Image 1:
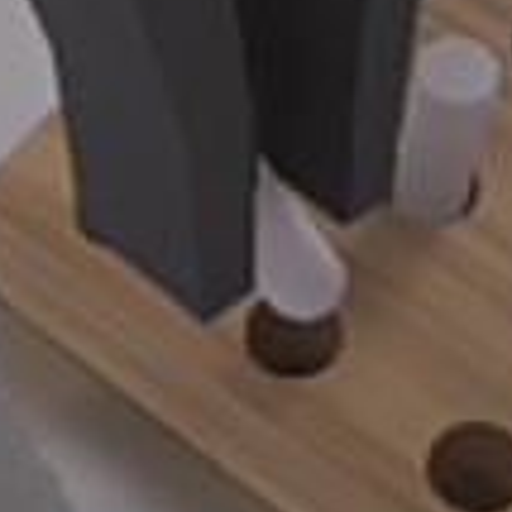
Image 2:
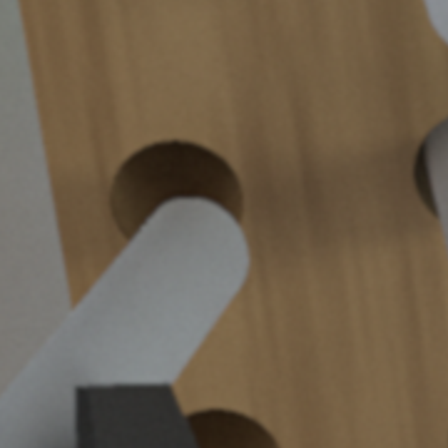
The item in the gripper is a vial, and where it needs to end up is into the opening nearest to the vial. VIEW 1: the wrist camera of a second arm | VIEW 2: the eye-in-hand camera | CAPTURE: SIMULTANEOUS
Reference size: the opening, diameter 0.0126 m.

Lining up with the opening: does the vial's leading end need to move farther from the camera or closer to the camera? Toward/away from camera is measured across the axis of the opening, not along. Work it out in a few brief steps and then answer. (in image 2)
Image 2: tip at [201, 243], opening at [176, 201]
Image 1: tip at [307, 283], opening at [293, 333]
Let g be the gap along the axis, d the offset away from image 2's camera, and s the offset to the right in image 2
s ≈ 2.3 mm
In image 2 it looks 3.5 mm out along the axis: 0.49 g + 0.87 d - 0.01 s = 3.5
In image 1 it looks 6.2 mm out along the axis: 0.47 g - 0.58 d + 0.67 s = 6.2
Solving: g = 8.8 mm, d = -0.9 mm
So: farther
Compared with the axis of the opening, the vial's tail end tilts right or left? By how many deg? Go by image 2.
21° left
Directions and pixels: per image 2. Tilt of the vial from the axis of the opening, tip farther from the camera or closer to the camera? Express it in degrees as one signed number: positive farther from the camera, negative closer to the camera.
0
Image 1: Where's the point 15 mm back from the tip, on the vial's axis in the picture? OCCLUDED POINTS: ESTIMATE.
[279, 251]
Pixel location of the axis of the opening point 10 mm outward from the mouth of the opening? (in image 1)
[298, 294]
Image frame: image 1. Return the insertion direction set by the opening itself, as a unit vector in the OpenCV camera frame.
[0.03, 0.45, 0.89]
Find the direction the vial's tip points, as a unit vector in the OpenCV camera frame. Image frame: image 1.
[0.31, 0.21, 0.93]
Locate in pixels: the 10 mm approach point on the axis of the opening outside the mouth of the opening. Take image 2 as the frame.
[174, 259]
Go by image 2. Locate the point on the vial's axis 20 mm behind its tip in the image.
[108, 364]
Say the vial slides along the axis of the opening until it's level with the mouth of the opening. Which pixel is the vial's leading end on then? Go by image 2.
[201, 193]
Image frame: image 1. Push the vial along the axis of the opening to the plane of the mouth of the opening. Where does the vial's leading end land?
[302, 317]
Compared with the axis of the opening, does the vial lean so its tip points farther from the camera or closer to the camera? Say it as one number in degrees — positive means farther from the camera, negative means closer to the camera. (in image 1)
+16
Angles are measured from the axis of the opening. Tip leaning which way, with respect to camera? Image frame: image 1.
Away from the camera.
